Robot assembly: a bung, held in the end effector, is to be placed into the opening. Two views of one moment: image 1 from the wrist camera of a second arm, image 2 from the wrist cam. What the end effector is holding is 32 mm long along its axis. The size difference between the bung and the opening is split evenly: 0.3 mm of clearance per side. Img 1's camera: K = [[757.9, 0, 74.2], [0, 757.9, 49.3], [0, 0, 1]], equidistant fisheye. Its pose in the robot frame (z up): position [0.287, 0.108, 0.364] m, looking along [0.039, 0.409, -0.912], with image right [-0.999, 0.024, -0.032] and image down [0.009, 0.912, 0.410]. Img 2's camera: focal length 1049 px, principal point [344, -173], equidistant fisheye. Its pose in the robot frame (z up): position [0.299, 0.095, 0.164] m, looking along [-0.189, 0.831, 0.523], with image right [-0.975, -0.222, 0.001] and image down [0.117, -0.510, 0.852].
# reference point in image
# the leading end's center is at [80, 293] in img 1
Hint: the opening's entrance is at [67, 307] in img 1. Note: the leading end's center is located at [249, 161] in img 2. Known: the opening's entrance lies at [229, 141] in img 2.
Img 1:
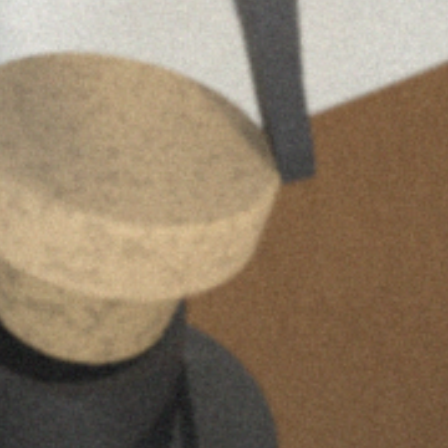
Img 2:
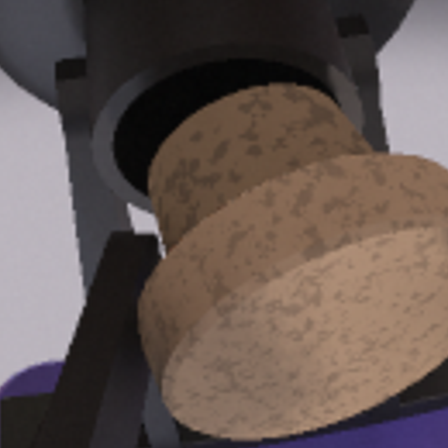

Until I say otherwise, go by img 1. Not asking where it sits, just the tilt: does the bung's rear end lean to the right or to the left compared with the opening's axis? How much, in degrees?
Right, 12°

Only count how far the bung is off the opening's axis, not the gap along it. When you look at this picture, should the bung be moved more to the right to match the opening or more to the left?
left

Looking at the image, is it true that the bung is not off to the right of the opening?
No

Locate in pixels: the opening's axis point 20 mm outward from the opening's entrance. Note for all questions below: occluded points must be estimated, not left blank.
[63, 209]

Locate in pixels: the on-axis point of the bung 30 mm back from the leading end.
[120, 134]

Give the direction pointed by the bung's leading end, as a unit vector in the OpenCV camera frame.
[-0.18, 0.89, 0.43]

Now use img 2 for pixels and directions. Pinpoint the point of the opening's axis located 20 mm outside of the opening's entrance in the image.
[252, 257]

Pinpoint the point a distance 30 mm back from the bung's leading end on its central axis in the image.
[339, 334]

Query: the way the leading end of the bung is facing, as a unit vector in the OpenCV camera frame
[-0.41, -0.49, 0.77]

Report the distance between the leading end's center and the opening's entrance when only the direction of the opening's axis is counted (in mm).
3.7 mm

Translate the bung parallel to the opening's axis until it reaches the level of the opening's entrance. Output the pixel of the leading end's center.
[244, 141]

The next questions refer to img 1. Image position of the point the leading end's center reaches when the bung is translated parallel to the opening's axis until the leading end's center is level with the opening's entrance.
[81, 309]

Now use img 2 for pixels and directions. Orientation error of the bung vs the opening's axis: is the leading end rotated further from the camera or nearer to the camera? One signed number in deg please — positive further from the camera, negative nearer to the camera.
-1
